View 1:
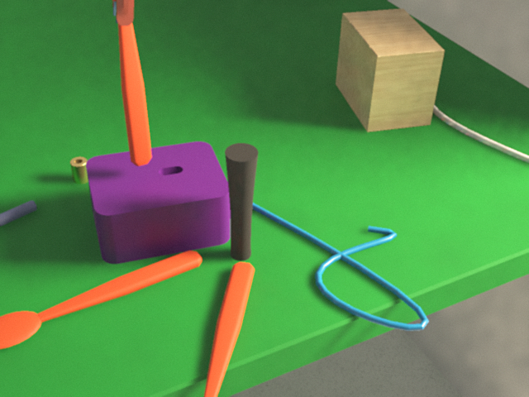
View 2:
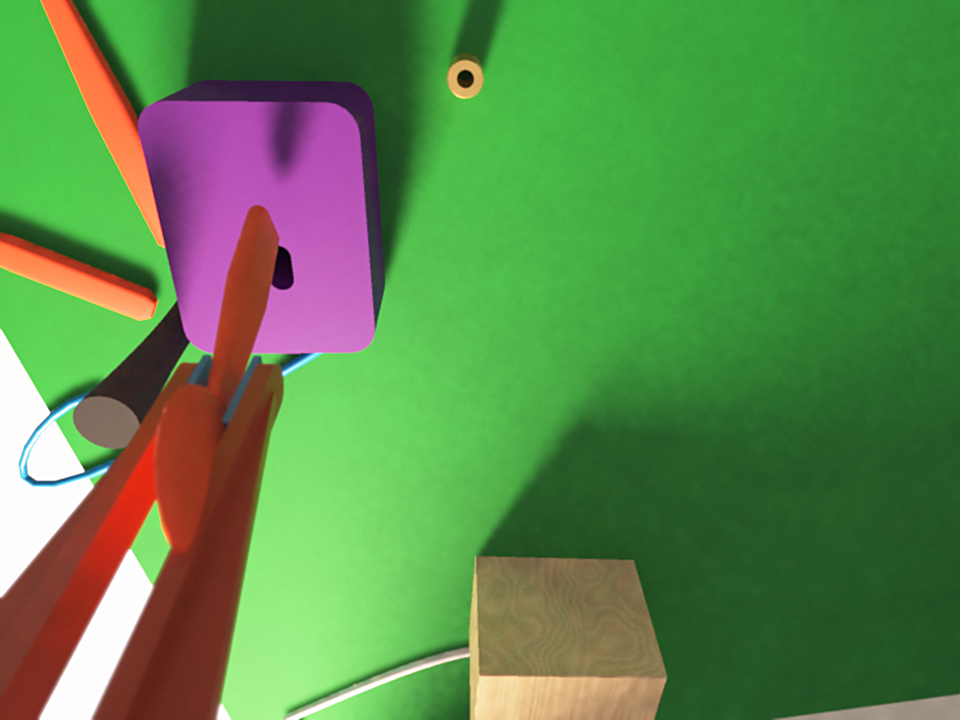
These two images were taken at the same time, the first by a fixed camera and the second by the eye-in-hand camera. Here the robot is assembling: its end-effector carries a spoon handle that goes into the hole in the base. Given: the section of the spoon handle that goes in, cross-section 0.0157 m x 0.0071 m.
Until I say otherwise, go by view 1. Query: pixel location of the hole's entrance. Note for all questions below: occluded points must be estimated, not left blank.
[171, 170]

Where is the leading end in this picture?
[141, 164]

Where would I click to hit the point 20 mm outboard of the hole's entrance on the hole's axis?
[169, 147]

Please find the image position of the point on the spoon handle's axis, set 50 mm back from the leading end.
[134, 98]

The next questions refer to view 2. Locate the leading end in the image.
[264, 223]

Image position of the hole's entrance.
[279, 268]

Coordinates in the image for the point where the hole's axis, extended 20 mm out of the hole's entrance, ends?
[267, 290]

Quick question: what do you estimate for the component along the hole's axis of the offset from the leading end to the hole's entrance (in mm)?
10.0 mm

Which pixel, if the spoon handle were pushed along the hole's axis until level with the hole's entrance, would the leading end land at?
[271, 213]

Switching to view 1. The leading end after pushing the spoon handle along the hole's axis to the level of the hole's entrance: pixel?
[142, 175]

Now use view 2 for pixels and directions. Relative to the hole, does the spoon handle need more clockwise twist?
Yes.

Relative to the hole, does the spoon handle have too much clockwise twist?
No.

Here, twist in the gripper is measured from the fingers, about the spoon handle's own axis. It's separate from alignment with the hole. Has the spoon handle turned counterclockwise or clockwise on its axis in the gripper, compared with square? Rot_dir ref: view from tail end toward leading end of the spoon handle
counterclockwise

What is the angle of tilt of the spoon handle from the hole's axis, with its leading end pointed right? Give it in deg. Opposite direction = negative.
-9

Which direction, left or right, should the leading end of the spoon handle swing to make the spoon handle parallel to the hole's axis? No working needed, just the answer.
right

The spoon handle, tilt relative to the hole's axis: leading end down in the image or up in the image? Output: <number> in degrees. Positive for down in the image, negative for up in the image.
0

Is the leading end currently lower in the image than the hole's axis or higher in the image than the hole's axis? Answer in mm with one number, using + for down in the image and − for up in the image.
-20.9

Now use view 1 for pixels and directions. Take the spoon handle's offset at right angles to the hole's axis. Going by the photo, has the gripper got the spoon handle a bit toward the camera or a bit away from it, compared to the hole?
A bit toward the camera, 3.2 mm.

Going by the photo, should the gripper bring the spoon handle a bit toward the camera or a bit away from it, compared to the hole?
A bit away from the camera, 3.2 mm.
